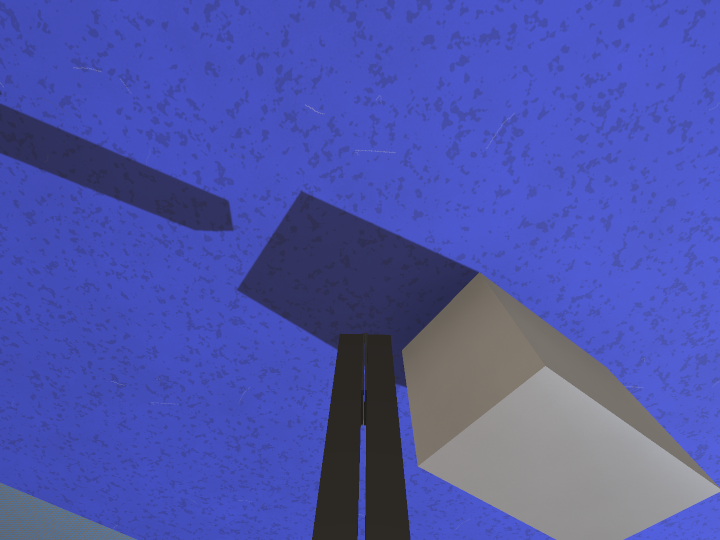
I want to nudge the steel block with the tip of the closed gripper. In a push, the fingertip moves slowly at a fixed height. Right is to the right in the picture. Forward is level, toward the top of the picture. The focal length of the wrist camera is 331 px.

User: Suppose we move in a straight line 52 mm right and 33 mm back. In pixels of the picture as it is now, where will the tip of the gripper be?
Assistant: (496, 417)

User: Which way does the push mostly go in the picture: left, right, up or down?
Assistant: right

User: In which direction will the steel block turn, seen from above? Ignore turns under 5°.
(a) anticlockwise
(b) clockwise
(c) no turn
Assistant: c

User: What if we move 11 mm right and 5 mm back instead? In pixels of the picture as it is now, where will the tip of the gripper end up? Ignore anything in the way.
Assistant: (393, 361)

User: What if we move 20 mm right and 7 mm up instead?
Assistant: (424, 363)

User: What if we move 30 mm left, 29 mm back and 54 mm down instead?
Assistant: (310, 327)

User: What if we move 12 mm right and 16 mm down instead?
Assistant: (395, 323)

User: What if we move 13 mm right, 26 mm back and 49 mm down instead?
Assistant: (391, 330)

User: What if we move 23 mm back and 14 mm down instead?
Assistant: (364, 370)

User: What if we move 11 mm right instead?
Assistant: (396, 349)
